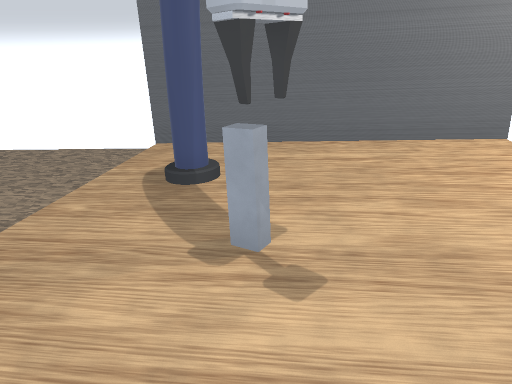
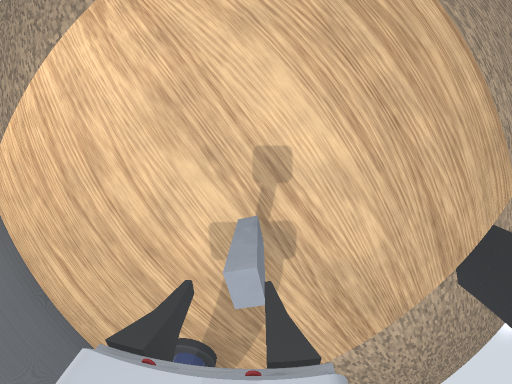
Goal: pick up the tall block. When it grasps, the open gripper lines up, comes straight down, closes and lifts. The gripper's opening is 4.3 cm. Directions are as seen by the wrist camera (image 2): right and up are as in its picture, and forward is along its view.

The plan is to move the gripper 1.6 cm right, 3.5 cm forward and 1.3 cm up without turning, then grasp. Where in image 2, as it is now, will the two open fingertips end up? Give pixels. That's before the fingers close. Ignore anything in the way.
[225, 252] and [284, 251]

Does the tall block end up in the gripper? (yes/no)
no
